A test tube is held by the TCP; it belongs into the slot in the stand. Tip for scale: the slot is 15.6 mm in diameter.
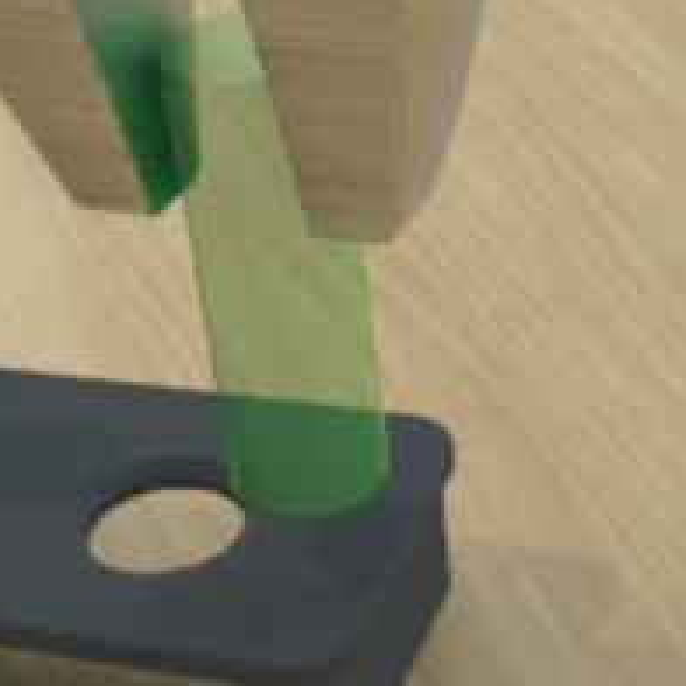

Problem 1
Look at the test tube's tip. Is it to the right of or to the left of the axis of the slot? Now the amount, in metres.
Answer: Right, 0.0143 m
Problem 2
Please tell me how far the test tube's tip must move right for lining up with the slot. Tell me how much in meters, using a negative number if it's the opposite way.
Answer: -0.0143
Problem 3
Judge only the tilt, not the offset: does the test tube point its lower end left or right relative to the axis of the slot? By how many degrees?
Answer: Right, 0.7°
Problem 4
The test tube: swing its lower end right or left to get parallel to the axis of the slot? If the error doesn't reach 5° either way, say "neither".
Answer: neither
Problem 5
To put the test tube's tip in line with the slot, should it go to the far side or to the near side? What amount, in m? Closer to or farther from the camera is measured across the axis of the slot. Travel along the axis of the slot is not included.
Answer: Far side, 0.0090 m
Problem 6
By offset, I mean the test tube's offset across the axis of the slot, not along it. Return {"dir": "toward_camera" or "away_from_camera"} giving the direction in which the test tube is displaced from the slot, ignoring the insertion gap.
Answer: {"dir": "toward_camera"}
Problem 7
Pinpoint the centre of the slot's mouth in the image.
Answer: x=163, y=511
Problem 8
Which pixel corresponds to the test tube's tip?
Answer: x=311, y=478
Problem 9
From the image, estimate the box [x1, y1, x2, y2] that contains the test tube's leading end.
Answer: [241, 438, 382, 520]
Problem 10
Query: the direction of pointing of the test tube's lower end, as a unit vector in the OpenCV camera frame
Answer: [0.11, 0.81, 0.57]
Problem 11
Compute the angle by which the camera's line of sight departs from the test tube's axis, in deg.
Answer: 55.2°
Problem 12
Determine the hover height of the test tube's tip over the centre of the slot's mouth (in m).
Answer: 0.0075 m
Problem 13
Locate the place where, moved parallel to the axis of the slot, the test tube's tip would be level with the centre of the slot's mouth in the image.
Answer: x=320, y=542
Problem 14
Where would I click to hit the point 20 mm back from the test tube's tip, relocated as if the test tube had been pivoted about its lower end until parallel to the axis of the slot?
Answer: x=286, y=290
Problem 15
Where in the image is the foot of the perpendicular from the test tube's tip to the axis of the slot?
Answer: x=151, y=448
